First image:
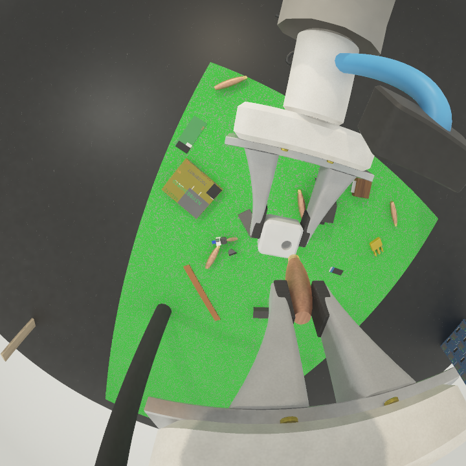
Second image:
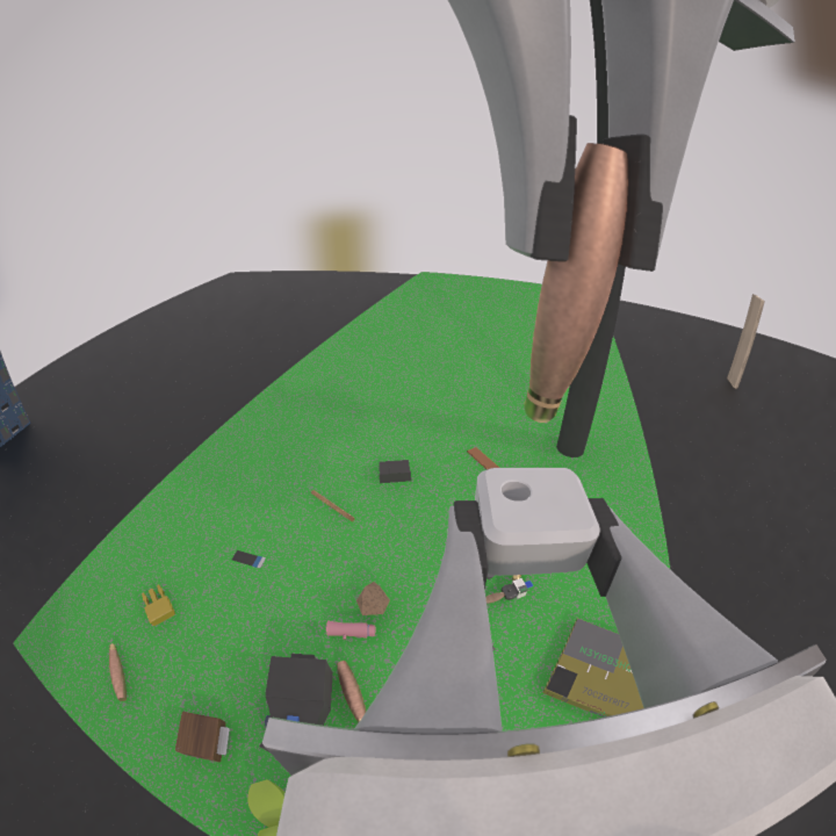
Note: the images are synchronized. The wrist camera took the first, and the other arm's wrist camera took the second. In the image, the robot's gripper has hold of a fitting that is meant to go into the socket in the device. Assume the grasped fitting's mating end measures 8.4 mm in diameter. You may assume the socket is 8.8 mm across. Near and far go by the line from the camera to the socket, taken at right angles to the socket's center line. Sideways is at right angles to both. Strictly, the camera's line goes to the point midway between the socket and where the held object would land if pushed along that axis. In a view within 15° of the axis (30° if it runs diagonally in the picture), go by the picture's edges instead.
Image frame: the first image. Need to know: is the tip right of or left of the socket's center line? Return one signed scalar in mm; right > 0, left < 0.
1.8

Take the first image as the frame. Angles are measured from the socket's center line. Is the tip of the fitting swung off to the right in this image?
Yes.

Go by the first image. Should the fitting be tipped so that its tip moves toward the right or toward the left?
Its tip should move toward the left.

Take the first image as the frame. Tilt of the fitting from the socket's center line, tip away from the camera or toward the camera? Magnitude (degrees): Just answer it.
Away, 6 deg

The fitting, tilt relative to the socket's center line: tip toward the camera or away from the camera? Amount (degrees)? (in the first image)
Away, 6 deg

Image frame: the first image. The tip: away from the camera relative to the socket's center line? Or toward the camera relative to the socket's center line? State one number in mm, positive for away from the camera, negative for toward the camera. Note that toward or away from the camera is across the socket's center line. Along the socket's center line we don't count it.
-4.1
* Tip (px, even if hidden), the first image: (293,258)
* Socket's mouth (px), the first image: (286,245)
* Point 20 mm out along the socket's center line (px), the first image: (290,257)
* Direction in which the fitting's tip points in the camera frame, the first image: [0.17, -0.35, 0.92]
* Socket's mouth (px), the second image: (516,490)
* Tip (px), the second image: (538,414)
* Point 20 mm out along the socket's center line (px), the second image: (527,433)
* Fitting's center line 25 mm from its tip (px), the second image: (567,320)
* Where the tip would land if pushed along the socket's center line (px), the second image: (521,500)
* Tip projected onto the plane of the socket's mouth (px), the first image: (287,241)

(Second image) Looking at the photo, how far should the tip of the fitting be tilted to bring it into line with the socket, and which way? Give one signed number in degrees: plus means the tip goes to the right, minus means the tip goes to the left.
7°

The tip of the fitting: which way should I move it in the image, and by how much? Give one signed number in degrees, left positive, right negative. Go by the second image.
-7°
